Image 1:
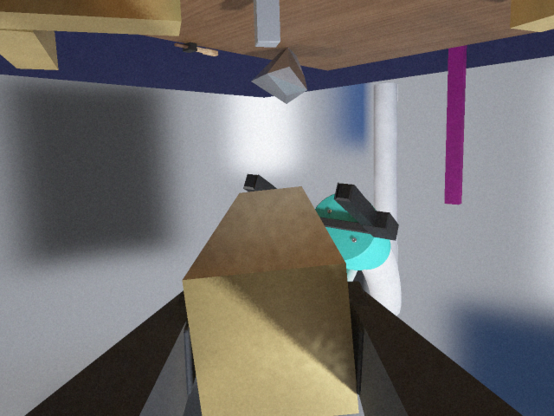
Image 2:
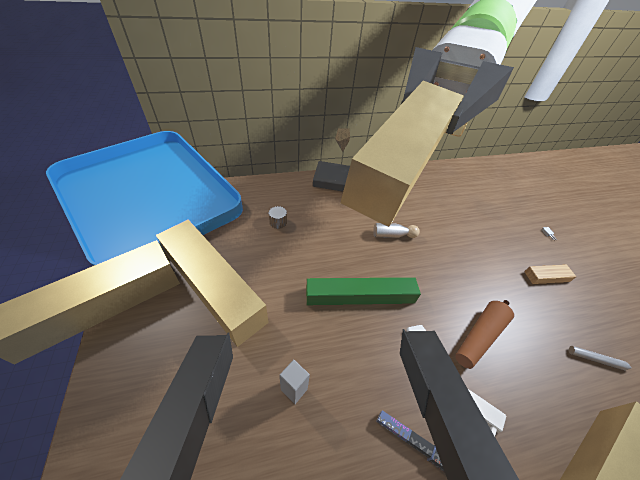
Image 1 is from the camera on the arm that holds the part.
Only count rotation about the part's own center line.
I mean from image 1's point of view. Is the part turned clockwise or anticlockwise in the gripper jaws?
anticlockwise
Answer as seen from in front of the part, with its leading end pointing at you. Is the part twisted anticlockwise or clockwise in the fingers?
clockwise
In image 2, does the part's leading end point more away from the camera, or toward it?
toward
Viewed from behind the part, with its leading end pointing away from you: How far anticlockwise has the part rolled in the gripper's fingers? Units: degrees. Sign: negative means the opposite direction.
6
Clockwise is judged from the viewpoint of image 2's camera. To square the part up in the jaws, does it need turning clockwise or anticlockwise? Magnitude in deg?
anticlockwise, 6°
